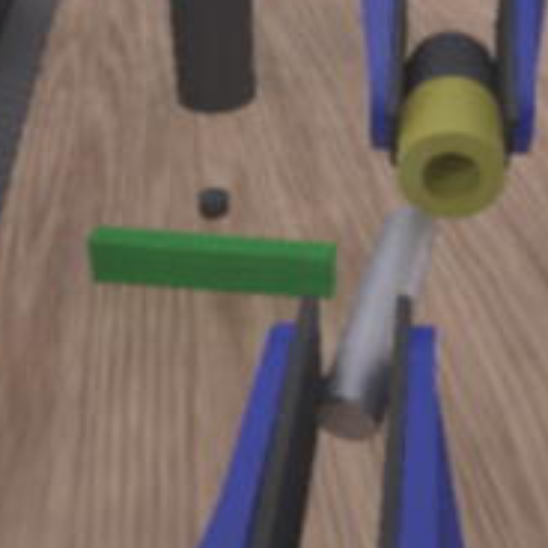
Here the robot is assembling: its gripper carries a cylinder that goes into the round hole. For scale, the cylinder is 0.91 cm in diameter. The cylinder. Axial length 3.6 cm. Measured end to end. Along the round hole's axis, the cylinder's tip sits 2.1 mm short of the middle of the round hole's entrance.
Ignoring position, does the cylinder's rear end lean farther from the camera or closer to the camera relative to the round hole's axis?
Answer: farther

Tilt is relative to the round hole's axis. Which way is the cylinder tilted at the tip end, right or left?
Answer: Right

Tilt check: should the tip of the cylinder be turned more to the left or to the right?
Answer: left

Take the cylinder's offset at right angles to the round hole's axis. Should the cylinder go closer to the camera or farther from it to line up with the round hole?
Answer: Closer

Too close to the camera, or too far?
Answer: Too far.

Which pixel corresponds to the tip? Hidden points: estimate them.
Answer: (411, 225)

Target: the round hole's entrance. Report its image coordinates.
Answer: (451, 177)

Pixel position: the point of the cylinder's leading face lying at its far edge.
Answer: (411, 242)

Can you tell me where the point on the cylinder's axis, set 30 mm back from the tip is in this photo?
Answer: (358, 383)

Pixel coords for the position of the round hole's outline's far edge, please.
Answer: (450, 200)

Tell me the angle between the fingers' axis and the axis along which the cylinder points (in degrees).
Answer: 11°

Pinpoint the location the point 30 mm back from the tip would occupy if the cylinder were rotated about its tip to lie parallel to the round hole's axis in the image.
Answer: (401, 380)
